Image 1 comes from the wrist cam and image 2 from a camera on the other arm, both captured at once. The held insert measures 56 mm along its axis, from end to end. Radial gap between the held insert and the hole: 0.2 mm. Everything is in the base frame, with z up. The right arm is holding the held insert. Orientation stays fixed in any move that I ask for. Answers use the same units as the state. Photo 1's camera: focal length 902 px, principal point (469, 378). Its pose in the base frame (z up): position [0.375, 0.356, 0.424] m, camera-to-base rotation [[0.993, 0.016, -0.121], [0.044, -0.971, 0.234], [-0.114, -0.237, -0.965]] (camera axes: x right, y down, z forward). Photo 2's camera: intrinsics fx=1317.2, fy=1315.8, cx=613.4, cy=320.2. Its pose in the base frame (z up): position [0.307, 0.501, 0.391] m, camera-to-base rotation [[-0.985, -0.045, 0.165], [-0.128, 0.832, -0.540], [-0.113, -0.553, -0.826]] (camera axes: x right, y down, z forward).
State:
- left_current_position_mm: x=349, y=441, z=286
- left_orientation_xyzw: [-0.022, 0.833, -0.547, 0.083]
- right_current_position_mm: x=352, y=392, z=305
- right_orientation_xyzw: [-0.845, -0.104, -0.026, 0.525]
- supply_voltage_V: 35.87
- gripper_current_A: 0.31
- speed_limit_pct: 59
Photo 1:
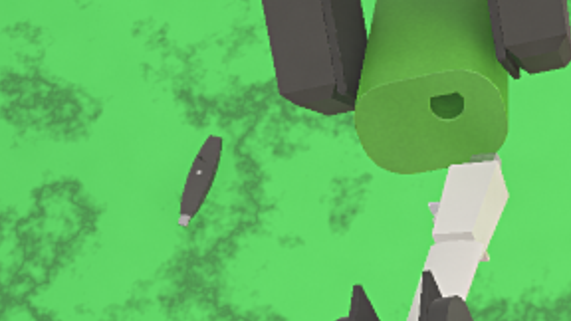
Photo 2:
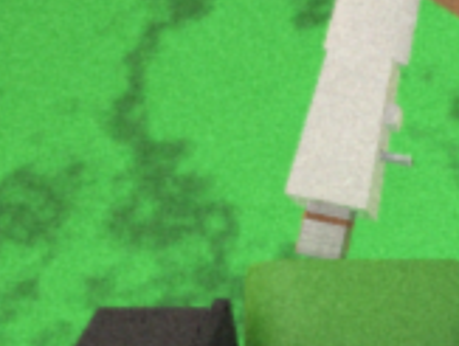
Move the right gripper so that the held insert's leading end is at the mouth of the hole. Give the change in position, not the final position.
x=-6, y=6, z=7
